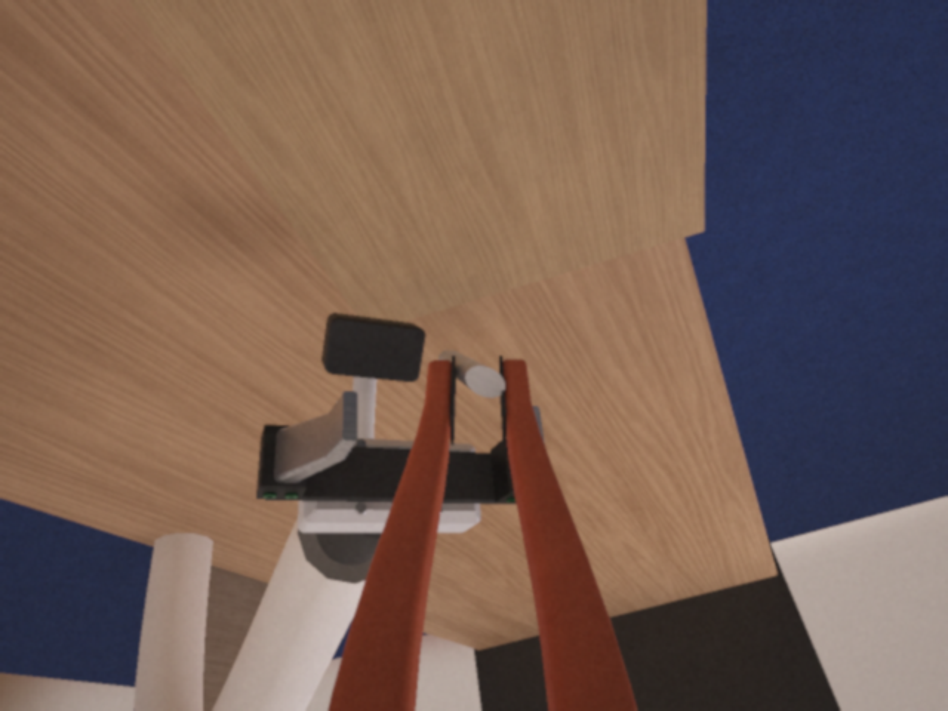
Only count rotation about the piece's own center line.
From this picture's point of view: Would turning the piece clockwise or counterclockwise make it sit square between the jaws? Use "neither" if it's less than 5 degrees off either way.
counterclockwise
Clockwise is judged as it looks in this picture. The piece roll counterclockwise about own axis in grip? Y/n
no
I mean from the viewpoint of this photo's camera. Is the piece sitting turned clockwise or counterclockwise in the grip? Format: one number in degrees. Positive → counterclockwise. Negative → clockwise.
-27
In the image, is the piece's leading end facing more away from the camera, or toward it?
away
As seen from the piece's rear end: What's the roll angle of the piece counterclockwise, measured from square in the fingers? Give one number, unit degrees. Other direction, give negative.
-27
